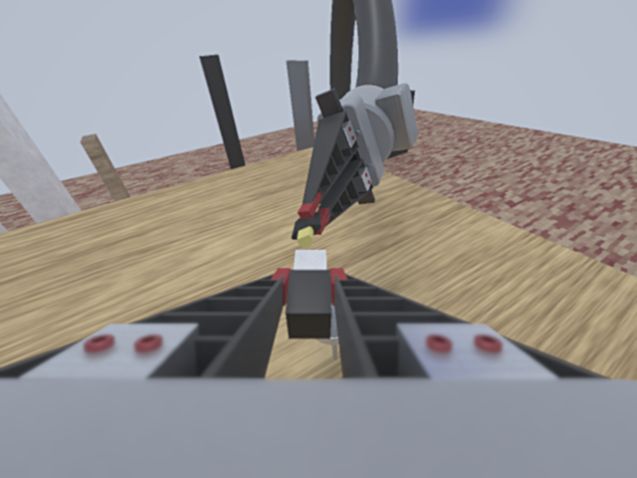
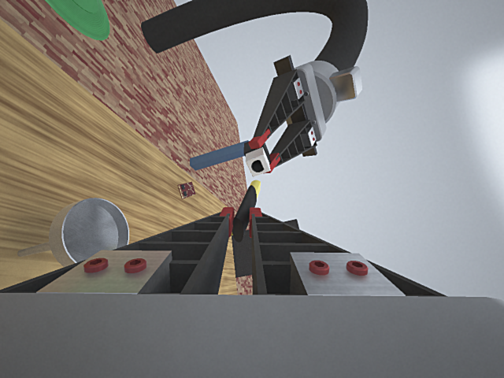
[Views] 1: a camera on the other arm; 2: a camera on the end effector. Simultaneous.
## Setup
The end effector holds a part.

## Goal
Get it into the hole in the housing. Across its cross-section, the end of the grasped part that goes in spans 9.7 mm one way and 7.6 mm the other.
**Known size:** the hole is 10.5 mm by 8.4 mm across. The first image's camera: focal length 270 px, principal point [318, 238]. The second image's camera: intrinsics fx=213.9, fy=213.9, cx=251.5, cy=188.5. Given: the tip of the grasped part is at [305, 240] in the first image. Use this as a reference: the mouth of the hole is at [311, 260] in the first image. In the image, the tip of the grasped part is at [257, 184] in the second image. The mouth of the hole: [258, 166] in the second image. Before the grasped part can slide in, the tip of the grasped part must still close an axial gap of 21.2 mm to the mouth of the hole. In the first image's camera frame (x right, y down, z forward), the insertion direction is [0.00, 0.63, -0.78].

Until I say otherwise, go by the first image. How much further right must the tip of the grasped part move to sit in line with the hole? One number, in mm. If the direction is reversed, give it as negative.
4
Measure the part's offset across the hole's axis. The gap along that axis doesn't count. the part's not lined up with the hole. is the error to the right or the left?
to the left
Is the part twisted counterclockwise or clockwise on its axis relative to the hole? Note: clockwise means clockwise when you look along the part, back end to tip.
clockwise
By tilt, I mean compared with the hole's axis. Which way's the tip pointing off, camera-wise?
Toward the camera.
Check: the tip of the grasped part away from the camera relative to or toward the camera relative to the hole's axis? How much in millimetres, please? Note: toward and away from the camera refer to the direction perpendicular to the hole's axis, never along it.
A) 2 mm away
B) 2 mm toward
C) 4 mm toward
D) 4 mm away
D
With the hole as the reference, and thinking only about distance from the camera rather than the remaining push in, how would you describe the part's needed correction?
Closer to the camera
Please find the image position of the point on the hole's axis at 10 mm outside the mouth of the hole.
[311, 248]
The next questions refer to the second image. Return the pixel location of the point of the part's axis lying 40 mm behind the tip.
[240, 223]
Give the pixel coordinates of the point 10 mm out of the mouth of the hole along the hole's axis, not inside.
[258, 171]
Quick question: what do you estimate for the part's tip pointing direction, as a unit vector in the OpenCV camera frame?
[0.27, -0.61, 0.75]
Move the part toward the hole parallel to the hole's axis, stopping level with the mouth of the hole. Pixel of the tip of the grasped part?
[256, 171]
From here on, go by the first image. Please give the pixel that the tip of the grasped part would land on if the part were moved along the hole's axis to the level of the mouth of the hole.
[303, 264]
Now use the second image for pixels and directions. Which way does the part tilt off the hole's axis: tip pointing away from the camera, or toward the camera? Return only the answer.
toward
